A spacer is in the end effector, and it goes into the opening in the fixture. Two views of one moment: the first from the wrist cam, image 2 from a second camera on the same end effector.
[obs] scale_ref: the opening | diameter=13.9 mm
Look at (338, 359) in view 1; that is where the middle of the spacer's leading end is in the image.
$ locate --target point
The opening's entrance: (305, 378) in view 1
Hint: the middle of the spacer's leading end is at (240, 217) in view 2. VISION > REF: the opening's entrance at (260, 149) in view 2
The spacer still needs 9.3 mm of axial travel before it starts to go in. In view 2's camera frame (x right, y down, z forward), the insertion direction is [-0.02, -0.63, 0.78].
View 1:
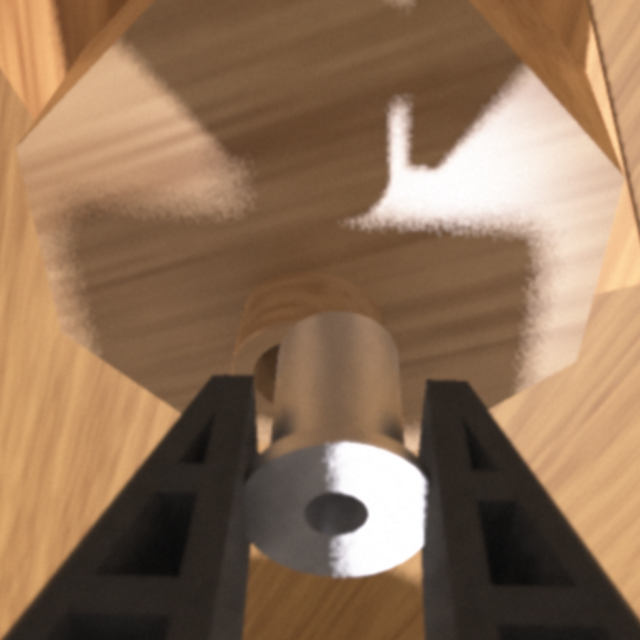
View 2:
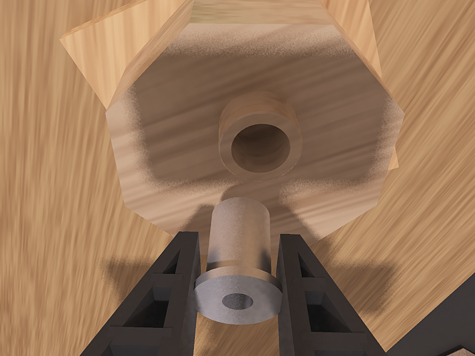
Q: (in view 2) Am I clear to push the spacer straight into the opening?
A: No. Swing the spacer's back end 4° right and 4° closer to the camera, pivoting on its leading end. Shift the spacer 5.9 mm right and 12.6 mm closer to the camera. Then guide it straight in.
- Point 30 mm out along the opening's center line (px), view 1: (279, 584)
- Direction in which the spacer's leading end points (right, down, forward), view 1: [0.01, -0.56, 0.83]
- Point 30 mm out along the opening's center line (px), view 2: (272, 245)
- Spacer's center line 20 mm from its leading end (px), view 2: (238, 291)
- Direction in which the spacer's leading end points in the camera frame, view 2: [0.03, -0.68, 0.73]
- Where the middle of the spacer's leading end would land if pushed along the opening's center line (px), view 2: (239, 191)
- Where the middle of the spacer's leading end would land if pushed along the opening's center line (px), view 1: (342, 306)
